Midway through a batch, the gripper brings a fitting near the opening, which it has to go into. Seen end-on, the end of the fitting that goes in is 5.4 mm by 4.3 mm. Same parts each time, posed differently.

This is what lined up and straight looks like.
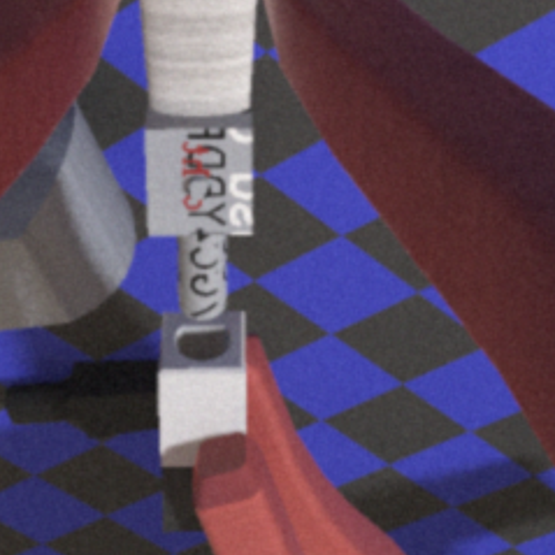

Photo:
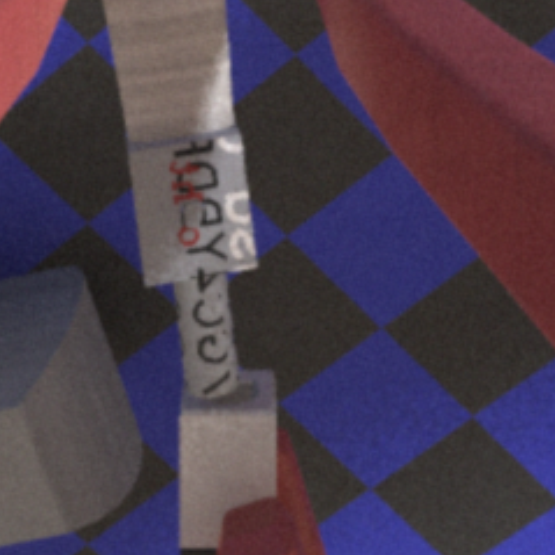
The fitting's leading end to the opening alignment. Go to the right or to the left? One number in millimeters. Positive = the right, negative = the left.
1.6
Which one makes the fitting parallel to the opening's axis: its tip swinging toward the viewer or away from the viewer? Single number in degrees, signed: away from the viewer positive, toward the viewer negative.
0
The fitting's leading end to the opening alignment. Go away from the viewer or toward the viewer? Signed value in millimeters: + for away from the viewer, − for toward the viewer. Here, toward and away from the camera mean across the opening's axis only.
3.8
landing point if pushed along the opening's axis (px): [213, 406]

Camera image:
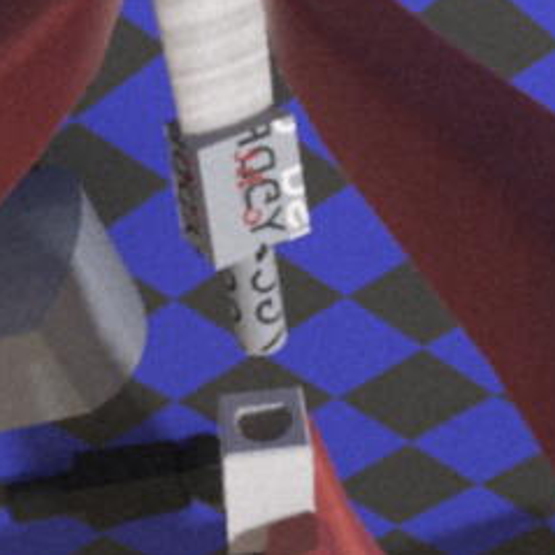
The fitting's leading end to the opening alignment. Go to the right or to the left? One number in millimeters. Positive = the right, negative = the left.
-0.2
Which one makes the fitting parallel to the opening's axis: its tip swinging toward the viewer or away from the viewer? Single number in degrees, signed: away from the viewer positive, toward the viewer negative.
6
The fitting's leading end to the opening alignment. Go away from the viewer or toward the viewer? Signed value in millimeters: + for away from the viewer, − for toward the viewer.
2.4
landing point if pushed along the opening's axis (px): [265, 435]

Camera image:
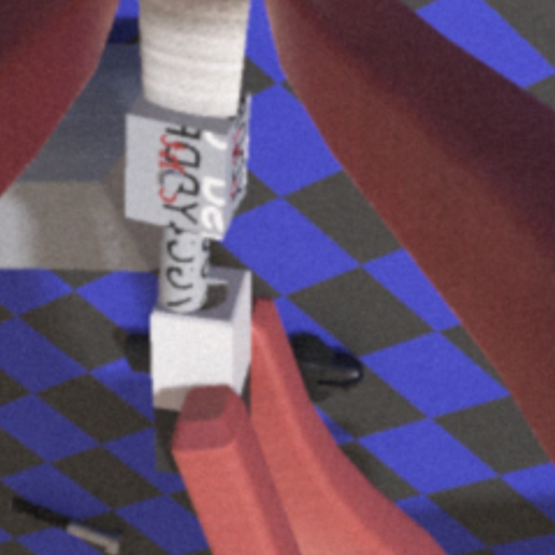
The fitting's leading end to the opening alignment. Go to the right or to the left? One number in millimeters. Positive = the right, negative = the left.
2.2
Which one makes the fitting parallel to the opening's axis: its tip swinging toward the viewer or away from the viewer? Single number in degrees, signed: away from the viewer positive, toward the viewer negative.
-2
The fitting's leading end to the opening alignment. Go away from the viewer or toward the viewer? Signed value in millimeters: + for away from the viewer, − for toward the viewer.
4.7
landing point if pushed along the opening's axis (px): [183, 319]

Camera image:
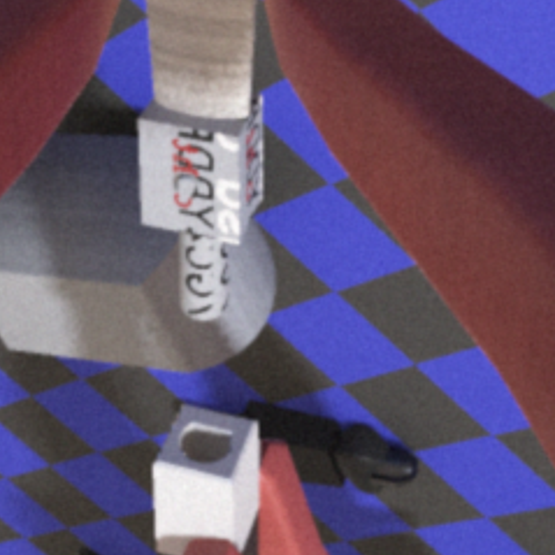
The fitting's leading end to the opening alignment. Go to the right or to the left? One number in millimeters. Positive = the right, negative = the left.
-0.1
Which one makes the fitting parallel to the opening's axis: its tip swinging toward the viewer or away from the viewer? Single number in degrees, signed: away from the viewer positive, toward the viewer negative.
0
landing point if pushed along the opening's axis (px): [207, 440]

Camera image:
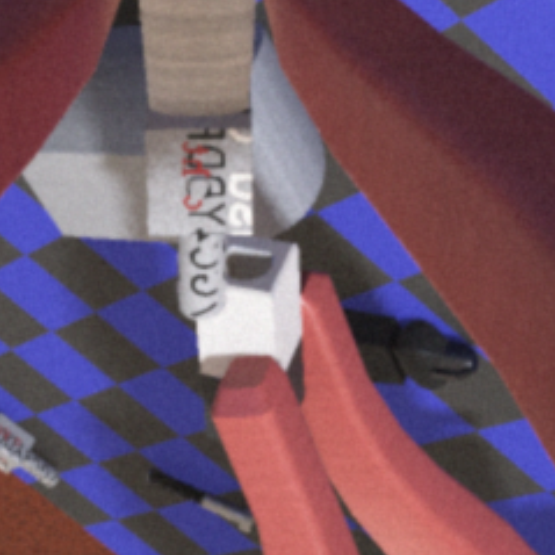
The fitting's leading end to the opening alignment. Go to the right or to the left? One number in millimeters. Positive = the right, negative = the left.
5.4
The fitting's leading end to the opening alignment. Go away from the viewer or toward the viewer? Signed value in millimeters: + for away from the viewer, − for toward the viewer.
7.9
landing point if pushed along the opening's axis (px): [203, 312]
